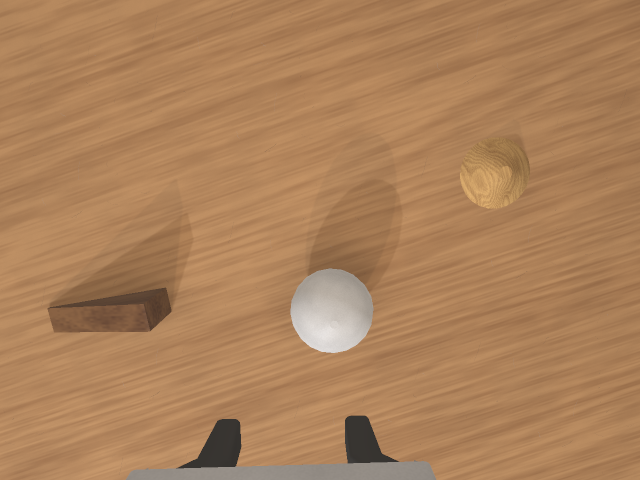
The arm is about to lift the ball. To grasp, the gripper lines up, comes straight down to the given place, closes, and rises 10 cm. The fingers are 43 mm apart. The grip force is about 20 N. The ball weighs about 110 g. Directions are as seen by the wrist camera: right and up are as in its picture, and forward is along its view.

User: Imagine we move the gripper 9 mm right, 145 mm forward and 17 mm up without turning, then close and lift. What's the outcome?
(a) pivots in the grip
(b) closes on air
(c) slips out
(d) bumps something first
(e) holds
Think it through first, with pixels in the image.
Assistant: Open fingertips: [289, 321] and [344, 320]
Their height above the table: 62 mm
Way in: a finger hits the ball at [345, 323].
Answer: d

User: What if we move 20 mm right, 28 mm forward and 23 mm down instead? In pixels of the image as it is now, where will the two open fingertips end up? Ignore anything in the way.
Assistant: [293, 454] and [382, 451]
